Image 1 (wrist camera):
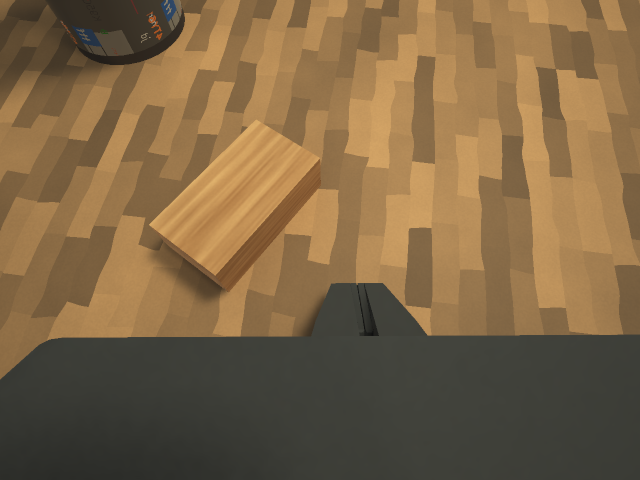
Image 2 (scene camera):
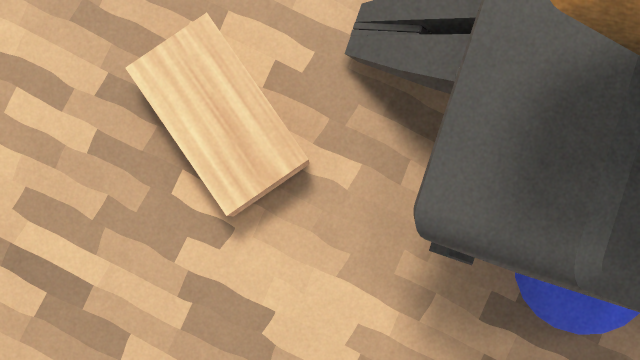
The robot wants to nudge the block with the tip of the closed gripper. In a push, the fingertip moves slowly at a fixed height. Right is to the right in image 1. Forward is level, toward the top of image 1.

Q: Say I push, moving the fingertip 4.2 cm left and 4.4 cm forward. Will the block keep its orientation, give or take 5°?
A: No

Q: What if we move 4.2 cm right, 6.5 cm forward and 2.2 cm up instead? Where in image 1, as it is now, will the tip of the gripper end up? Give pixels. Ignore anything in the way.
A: [476, 88]

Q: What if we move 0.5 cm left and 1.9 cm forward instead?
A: [341, 239]
